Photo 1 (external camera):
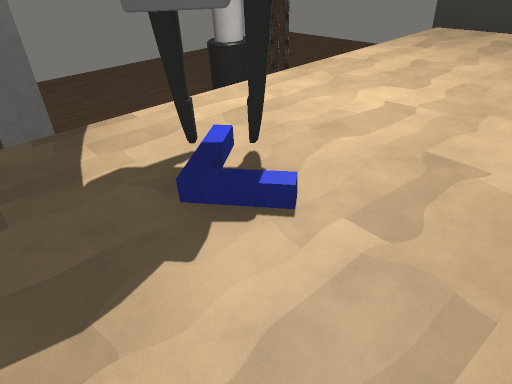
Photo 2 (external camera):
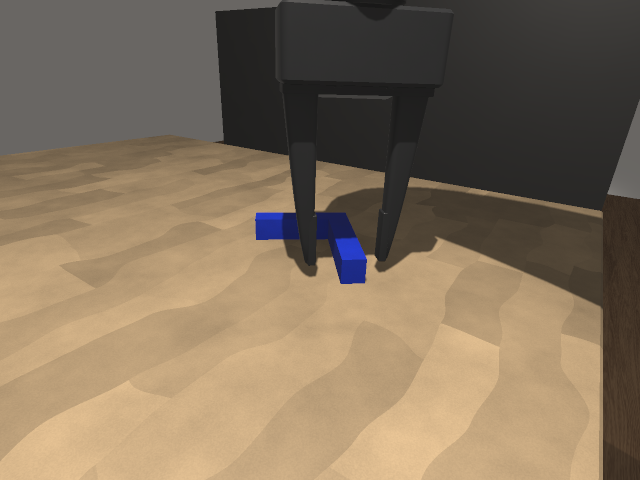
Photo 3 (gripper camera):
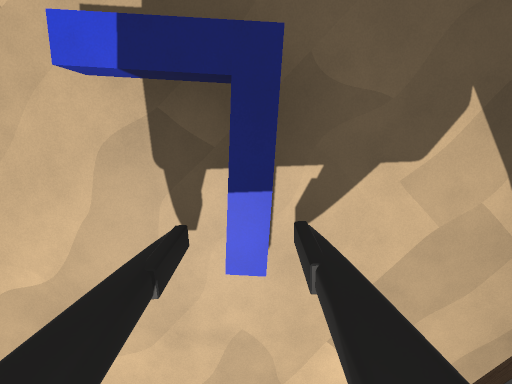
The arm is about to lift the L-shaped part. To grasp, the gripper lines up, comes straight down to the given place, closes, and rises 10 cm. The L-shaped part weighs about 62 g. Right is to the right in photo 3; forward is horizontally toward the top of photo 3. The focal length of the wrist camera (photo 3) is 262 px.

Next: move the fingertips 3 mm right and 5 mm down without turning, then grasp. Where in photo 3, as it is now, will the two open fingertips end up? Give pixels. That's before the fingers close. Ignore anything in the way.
(197, 232) and (299, 229)

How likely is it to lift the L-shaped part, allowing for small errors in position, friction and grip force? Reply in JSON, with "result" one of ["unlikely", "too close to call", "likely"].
{"result": "likely"}

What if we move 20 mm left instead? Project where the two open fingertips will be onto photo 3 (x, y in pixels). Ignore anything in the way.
(148, 235) and (252, 232)
